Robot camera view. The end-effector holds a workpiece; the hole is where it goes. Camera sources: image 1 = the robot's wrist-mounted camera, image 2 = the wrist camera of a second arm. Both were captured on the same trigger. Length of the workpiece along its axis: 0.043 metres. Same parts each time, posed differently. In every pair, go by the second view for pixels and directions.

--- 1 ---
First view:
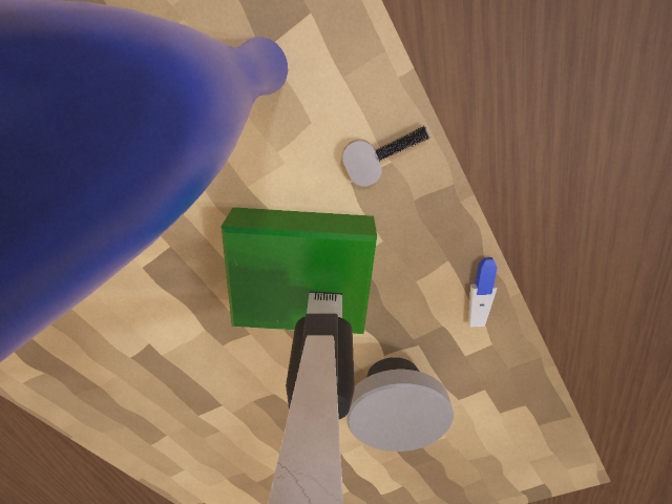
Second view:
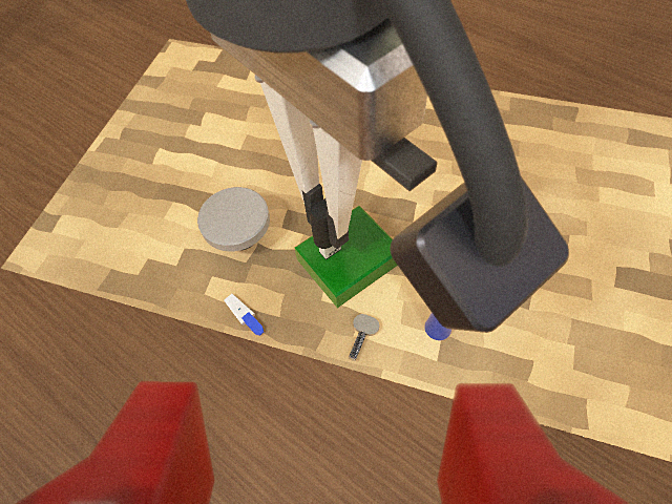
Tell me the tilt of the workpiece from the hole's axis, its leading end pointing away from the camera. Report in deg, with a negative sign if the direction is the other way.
0
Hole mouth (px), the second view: (330, 250)
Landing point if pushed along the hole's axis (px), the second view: (330, 250)
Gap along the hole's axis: 0.7 mm

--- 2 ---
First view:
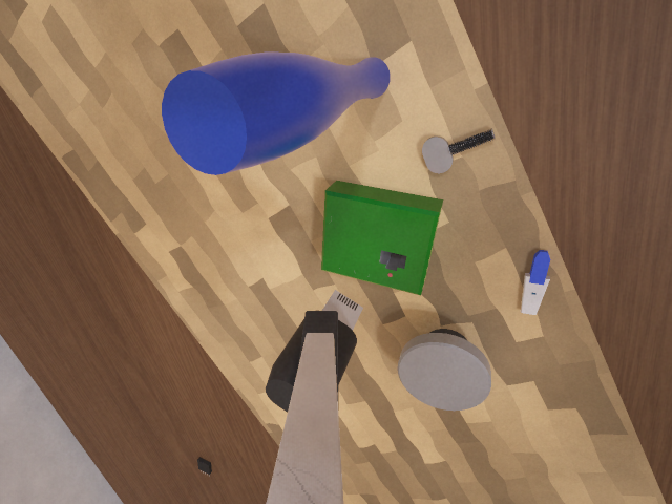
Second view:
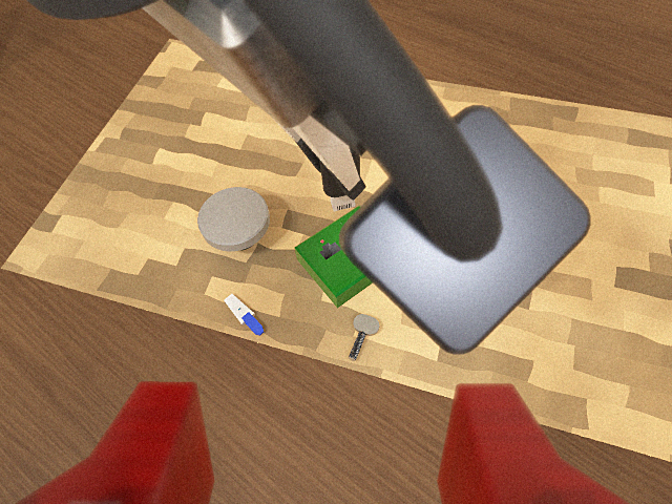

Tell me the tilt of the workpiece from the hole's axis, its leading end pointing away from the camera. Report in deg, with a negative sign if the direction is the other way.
0
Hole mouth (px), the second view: (330, 250)
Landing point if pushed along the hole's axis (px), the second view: (345, 249)
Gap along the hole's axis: 46.0 mm

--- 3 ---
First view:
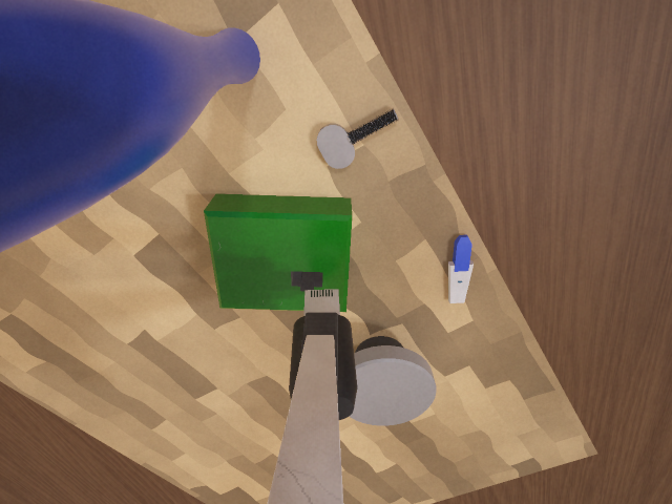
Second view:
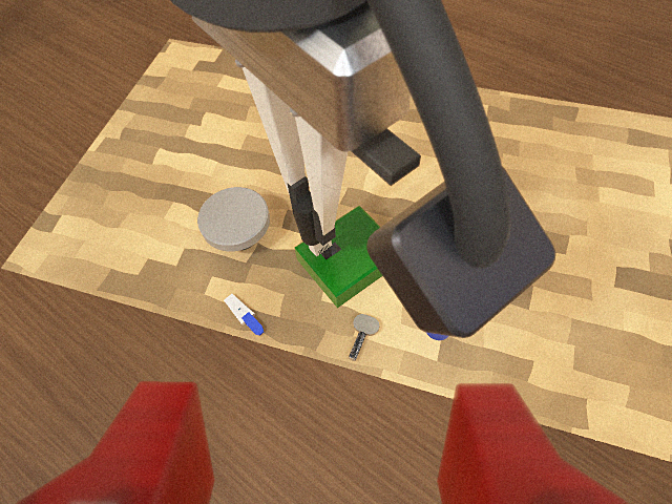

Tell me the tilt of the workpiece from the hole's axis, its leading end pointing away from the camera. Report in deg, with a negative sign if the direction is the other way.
-2
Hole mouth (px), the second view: (330, 250)
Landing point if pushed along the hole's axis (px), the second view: (322, 255)
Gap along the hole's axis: 9.6 mm
